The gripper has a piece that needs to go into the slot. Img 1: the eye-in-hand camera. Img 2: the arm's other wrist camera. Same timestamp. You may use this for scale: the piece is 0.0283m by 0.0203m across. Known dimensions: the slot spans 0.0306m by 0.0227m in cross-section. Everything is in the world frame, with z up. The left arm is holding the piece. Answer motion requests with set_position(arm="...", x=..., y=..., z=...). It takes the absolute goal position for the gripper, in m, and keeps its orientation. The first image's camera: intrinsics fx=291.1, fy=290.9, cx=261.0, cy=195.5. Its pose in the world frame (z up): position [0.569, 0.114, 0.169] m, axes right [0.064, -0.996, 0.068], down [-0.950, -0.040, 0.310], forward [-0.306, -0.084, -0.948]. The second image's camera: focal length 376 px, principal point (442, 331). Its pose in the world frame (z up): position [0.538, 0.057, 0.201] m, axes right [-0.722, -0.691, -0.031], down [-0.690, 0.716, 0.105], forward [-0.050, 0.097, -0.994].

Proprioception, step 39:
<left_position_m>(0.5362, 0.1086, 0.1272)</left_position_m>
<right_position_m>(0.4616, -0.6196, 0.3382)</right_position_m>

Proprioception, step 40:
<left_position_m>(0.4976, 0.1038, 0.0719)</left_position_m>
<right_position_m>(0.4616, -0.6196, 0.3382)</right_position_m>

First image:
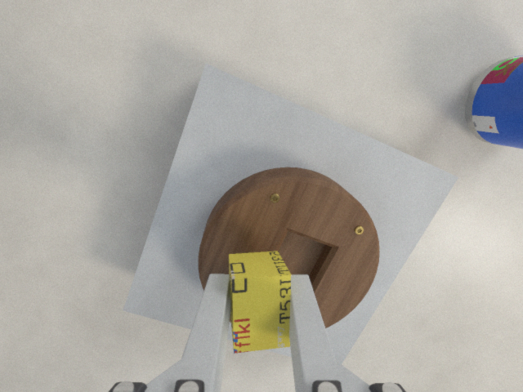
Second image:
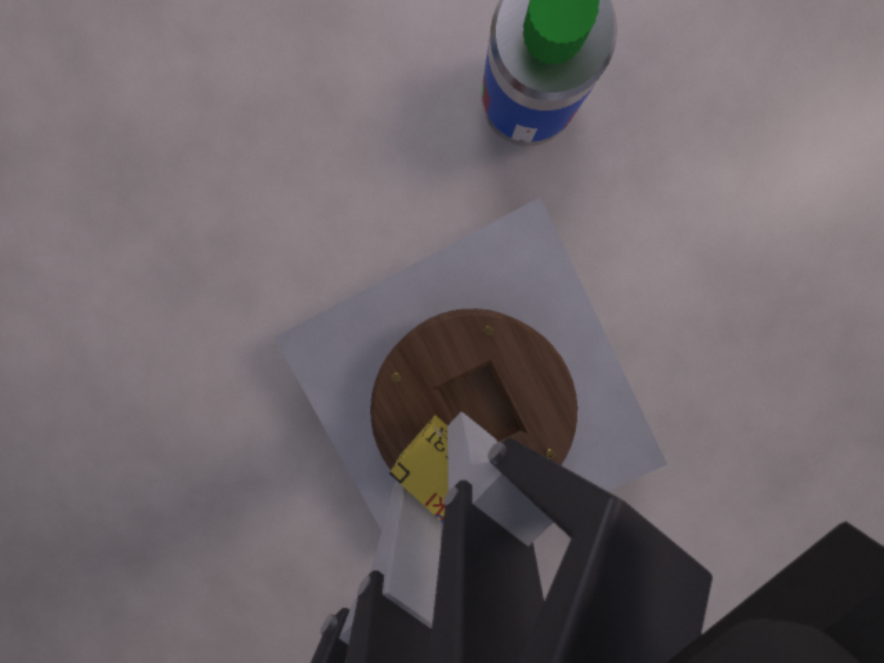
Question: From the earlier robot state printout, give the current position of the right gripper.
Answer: (0.4616, -0.6196, 0.3382)
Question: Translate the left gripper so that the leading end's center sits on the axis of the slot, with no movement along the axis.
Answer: set_position(arm="left", x=0.4983, y=0.0833, z=0.0719)
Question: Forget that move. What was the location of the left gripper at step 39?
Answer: (0.5362, 0.1086, 0.1272)
